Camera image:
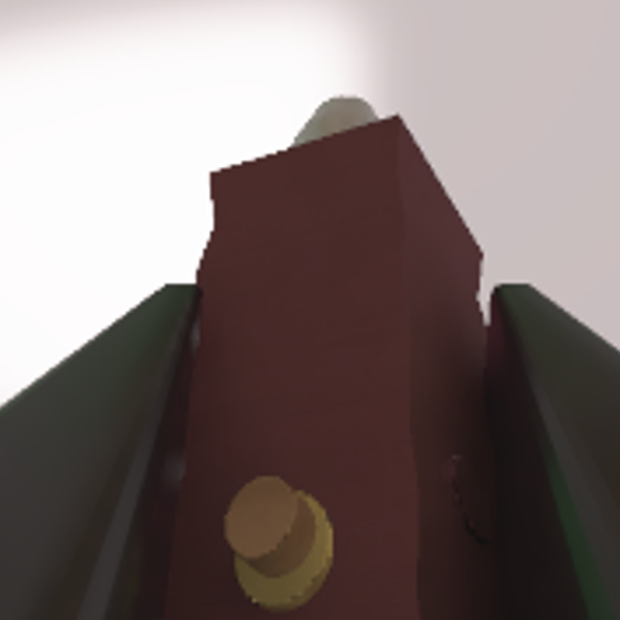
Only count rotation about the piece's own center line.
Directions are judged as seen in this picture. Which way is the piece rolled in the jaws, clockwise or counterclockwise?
counterclockwise
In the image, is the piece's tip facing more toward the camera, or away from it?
away
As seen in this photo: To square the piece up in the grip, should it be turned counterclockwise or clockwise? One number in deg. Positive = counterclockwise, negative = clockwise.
-24
